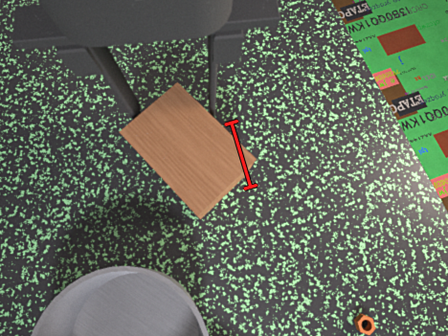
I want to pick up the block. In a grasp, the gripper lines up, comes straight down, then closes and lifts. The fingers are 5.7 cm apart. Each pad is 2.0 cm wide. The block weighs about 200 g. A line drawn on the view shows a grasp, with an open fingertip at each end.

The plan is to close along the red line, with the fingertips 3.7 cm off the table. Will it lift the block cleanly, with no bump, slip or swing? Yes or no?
No
